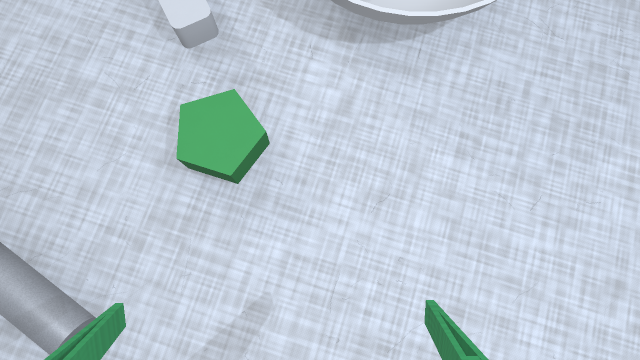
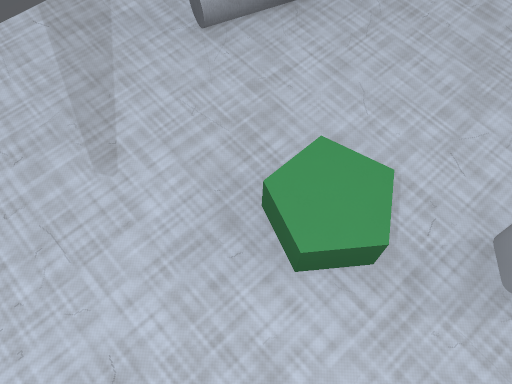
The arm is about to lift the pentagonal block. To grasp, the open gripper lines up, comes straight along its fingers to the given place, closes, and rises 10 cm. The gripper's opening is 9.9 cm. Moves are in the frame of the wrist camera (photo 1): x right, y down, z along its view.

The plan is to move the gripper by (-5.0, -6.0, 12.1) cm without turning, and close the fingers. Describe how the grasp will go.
It's held firmly, and lifts cleanly.

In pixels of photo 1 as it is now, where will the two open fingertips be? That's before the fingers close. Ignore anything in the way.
(141, 154) and (296, 154)

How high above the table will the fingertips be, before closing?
1.4 cm

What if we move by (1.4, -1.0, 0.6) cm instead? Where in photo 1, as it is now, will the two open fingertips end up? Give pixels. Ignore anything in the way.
(173, 281) and (460, 278)

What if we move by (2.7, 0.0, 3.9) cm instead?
(233, 282) and (462, 280)

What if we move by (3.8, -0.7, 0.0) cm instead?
(241, 292) and (539, 290)

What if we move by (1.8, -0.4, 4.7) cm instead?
(216, 269) and (435, 268)

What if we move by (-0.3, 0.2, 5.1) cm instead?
(174, 280) and (388, 278)
